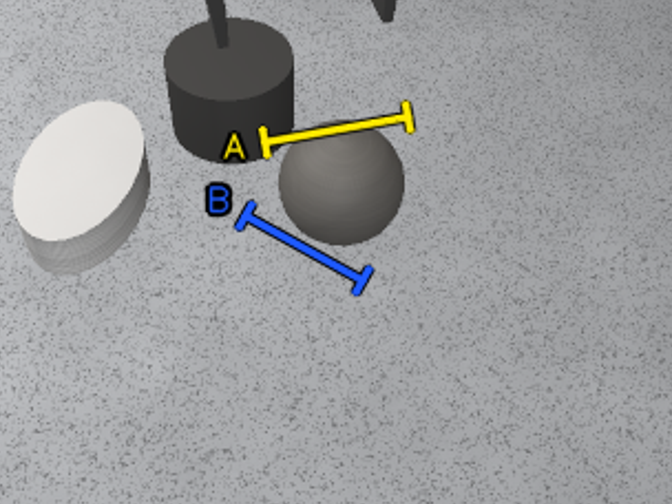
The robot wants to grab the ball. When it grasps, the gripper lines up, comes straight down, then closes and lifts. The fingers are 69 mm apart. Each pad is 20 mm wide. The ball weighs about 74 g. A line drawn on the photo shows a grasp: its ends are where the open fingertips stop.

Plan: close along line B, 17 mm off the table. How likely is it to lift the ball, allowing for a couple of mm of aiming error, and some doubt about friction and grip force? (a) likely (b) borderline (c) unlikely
c
